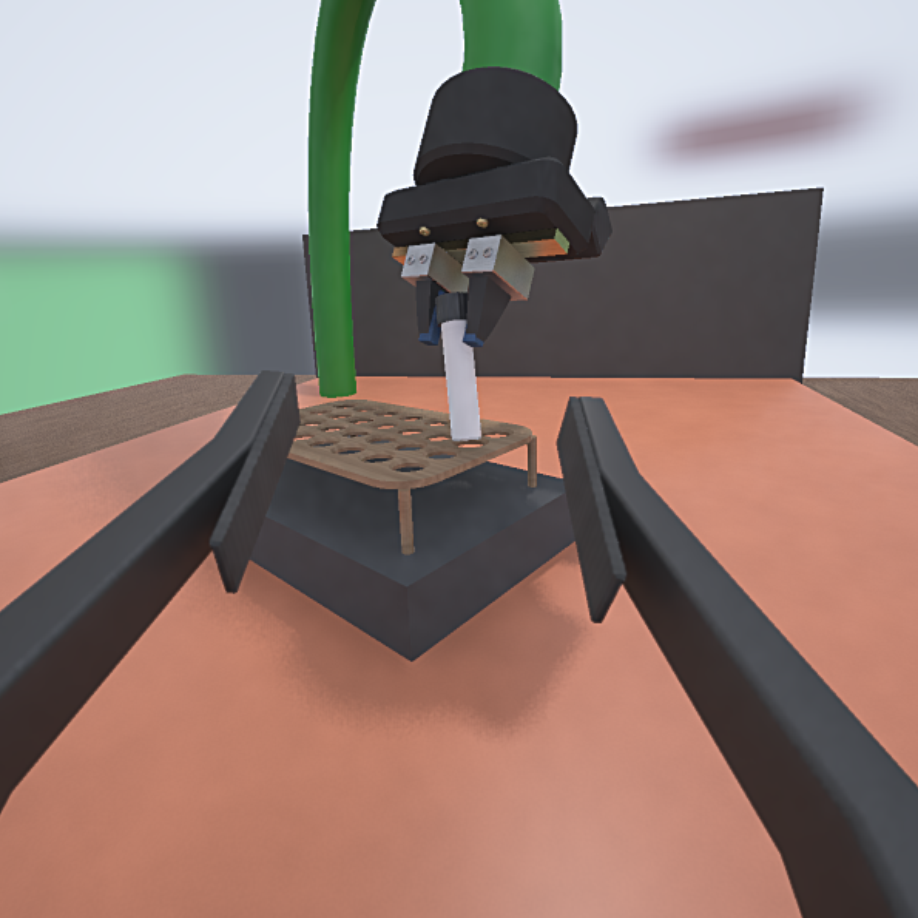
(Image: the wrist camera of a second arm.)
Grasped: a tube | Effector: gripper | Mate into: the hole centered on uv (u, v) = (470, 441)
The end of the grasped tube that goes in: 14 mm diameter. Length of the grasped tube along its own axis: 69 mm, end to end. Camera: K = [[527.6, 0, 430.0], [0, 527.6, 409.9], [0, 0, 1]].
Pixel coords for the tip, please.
(466, 440)

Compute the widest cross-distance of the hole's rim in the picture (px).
30 px

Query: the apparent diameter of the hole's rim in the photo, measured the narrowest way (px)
9 px

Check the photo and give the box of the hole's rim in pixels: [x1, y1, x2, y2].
[455, 437, 485, 446]

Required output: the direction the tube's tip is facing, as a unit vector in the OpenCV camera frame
[0.09, 0.99, -0.07]

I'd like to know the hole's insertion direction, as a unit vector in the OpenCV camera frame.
[0.05, 0.97, 0.22]

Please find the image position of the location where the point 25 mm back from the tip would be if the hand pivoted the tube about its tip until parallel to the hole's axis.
(465, 388)

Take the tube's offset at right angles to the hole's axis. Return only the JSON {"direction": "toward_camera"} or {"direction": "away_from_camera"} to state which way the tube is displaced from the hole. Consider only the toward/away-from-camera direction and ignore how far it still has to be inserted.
{"direction": "toward_camera"}

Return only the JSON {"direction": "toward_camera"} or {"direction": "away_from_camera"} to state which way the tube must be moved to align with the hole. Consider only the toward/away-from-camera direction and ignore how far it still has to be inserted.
{"direction": "away_from_camera"}

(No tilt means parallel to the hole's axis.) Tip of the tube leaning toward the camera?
Yes

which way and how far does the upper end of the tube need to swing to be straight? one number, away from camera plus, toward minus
-17°

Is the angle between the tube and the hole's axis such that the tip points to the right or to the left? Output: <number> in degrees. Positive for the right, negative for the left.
4

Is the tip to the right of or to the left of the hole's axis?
left

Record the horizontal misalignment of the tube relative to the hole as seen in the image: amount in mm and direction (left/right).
1.7 mm left
